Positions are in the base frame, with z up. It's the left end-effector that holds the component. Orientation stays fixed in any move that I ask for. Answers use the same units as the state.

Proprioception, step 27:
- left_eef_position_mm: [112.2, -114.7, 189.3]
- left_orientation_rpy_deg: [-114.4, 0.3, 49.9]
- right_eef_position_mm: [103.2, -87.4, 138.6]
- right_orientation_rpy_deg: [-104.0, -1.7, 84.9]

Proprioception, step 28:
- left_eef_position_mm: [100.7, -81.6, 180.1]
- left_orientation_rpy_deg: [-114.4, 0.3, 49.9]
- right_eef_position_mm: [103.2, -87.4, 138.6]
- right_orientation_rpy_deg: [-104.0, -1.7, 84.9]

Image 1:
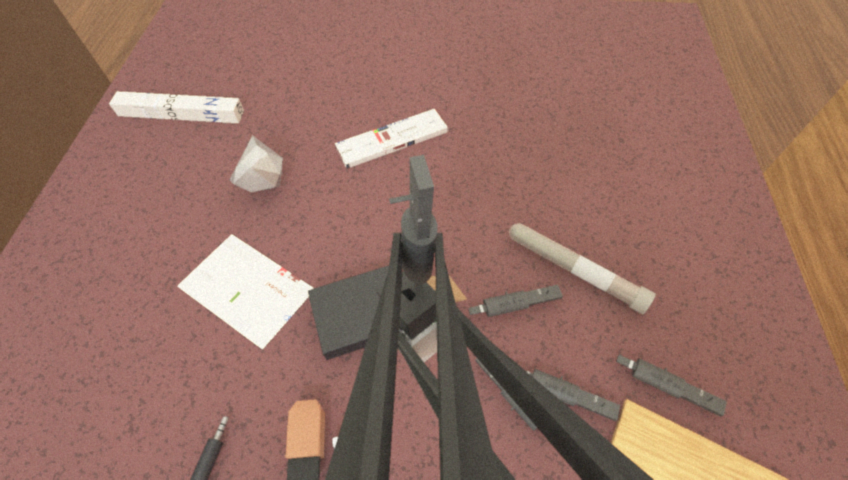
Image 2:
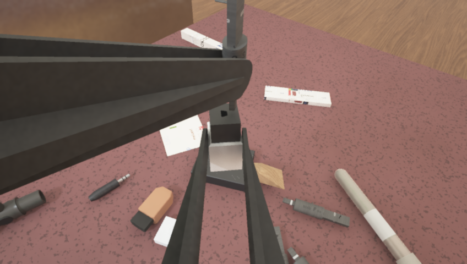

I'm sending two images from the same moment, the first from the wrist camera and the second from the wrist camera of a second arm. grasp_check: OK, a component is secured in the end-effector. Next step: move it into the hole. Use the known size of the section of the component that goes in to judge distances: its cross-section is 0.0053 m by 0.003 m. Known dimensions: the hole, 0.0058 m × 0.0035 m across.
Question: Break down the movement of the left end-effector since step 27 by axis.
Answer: [-11.5, 33.1, -9.2]
